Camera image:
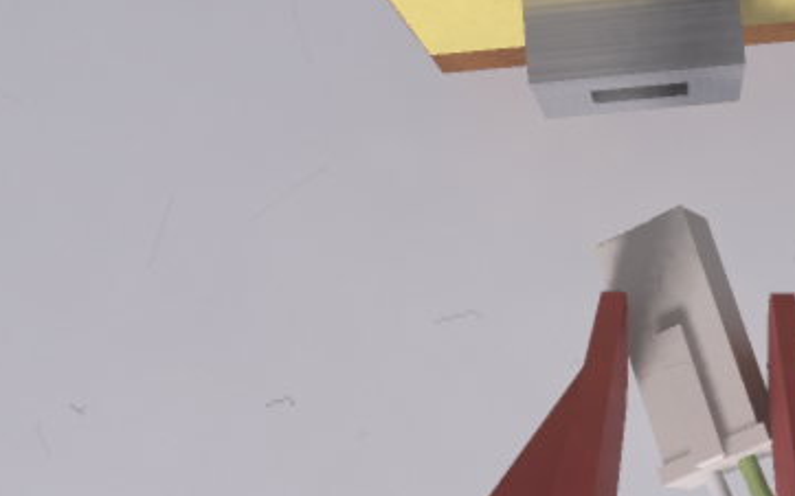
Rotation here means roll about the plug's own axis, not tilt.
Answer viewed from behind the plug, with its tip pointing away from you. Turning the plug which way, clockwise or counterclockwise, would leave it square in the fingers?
clockwise
